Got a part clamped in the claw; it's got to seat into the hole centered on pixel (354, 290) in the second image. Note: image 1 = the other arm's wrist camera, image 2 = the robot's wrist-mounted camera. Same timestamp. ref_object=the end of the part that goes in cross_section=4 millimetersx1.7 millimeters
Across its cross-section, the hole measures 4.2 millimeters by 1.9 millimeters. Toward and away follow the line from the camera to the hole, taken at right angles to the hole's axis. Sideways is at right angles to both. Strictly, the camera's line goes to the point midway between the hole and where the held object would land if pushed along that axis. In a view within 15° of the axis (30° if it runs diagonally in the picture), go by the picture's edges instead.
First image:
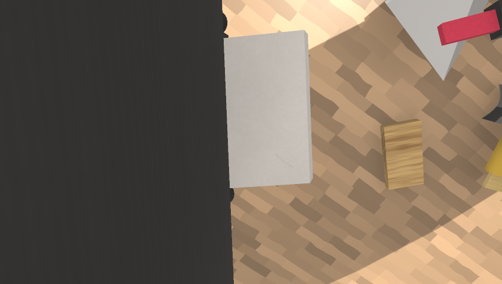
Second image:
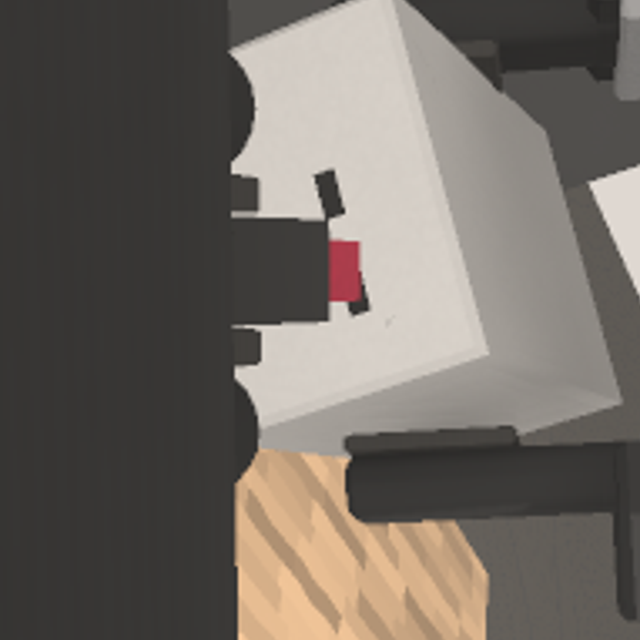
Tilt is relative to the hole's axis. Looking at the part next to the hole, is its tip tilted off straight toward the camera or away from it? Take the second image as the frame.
Its tip is tilted off away from the camera.
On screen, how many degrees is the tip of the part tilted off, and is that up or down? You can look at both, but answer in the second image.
7.2°, up
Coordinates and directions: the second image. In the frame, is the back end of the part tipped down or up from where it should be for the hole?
down
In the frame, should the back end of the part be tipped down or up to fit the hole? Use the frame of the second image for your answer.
up
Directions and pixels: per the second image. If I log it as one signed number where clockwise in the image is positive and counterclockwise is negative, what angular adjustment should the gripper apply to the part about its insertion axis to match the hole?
-18.2°
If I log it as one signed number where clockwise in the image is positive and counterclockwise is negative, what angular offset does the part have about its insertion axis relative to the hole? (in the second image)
18.2°
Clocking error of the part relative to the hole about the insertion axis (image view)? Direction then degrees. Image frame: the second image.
CW 18.2 deg
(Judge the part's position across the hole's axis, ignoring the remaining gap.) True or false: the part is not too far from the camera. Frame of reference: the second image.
True
